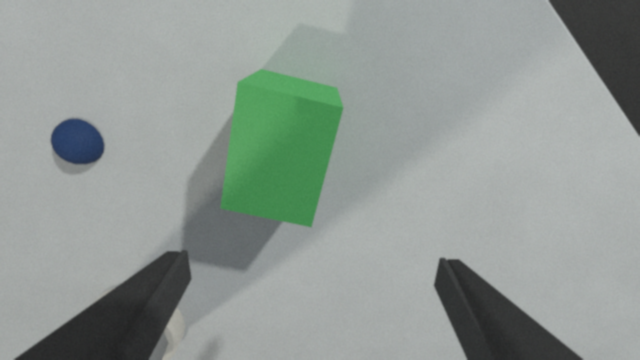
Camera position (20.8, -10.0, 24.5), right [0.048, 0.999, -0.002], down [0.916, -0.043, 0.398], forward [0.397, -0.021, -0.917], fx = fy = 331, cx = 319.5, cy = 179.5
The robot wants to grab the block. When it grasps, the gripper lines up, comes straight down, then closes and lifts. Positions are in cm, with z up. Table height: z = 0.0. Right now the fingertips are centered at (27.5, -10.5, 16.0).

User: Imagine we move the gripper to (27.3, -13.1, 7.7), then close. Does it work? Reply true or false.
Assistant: false

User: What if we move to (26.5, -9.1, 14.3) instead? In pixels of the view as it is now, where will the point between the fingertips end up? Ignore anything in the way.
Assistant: (354, 211)

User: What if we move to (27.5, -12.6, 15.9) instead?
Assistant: (249, 269)
